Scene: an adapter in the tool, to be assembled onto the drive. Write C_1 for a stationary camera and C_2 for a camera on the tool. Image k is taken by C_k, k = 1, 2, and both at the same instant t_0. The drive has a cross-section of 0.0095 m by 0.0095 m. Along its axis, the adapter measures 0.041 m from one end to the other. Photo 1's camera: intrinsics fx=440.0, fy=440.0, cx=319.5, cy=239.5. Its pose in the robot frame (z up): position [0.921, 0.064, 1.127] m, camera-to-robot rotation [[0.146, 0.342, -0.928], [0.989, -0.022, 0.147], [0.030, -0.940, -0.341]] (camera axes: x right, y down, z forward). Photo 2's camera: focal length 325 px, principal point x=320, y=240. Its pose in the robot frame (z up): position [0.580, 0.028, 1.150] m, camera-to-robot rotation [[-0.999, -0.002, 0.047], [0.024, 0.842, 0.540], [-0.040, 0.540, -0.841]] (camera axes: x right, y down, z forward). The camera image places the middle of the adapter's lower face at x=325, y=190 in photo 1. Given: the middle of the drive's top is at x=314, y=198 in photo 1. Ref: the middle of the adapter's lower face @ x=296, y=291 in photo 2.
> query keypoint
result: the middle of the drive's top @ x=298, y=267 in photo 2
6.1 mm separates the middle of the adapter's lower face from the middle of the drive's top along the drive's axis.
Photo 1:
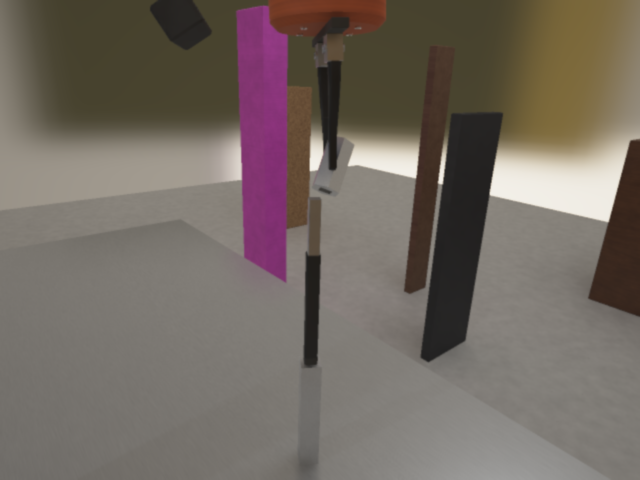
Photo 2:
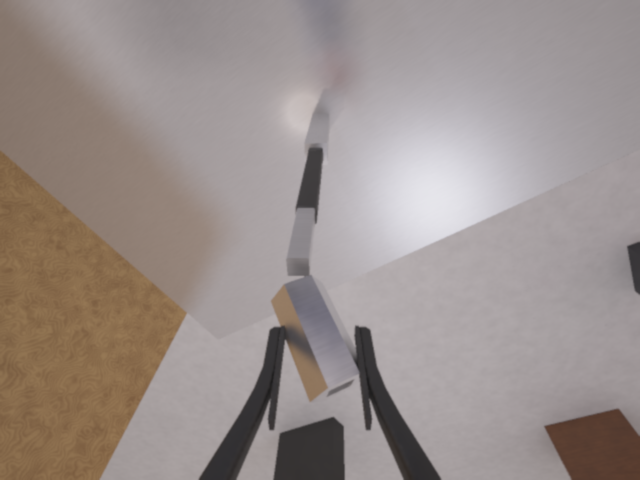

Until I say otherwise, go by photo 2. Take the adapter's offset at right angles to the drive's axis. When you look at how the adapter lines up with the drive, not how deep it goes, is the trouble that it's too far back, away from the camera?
Yes

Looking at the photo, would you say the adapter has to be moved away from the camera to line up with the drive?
No

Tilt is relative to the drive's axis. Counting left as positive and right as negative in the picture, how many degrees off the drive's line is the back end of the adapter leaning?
-29°

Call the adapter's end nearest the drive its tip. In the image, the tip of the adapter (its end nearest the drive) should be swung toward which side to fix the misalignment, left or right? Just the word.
right

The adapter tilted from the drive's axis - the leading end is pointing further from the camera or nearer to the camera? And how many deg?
18 degrees nearer

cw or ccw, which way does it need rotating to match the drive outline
ccw

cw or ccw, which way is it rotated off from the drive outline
cw

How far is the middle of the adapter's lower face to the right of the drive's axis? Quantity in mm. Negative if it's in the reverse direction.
+1.1

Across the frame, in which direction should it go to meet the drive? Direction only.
left
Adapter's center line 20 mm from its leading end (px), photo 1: x=332, y=167
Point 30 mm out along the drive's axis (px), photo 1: x=315, y=159
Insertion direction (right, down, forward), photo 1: [-0.03, 0.94, 0.34]
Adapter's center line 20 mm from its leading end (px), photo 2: x=316, y=334
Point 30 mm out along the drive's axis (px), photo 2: x=289, y=320
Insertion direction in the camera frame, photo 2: [0.04, -0.54, 0.84]
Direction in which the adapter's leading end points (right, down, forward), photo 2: [-0.41, -0.74, 0.53]
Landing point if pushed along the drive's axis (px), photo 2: x=298, y=281
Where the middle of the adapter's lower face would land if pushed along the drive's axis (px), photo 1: x=324, y=198
